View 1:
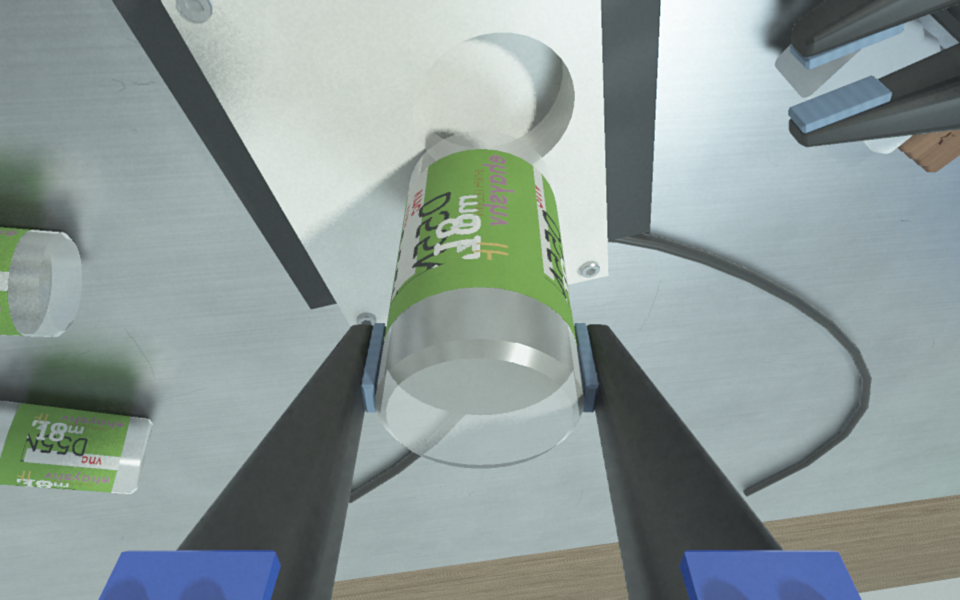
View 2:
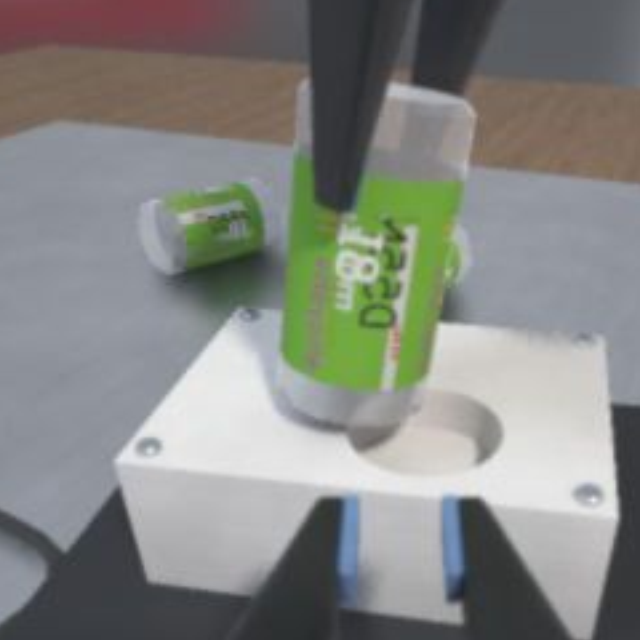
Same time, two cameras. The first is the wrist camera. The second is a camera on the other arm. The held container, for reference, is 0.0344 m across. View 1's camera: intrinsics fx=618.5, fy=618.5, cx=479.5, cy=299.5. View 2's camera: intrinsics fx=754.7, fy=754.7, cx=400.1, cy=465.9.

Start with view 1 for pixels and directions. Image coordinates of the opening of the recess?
[494, 111]
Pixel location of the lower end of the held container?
[481, 191]
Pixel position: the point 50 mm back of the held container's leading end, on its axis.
[480, 347]
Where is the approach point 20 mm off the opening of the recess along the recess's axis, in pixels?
[510, 168]
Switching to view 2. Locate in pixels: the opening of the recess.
[424, 429]
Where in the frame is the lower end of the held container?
[351, 395]
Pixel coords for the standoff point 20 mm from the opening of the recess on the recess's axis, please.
[426, 350]
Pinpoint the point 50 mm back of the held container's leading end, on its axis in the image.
[379, 174]
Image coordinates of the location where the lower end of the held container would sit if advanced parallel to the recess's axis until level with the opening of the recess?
[351, 405]
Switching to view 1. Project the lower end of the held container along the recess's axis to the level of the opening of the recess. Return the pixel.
[479, 184]
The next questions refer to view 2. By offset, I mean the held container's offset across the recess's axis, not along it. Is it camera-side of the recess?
No.
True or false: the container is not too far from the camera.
False
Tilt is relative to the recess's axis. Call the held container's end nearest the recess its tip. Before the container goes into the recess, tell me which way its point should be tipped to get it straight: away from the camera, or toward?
Away
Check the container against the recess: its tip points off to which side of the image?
Left
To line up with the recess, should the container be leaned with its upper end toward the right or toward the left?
Its upper end should be leaned toward the left.
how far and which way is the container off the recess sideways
17.0 mm left
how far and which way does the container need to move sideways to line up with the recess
17.0 mm right
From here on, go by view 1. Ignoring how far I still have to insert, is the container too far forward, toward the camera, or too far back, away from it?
It's too far back.
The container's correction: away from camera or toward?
Toward the camera.
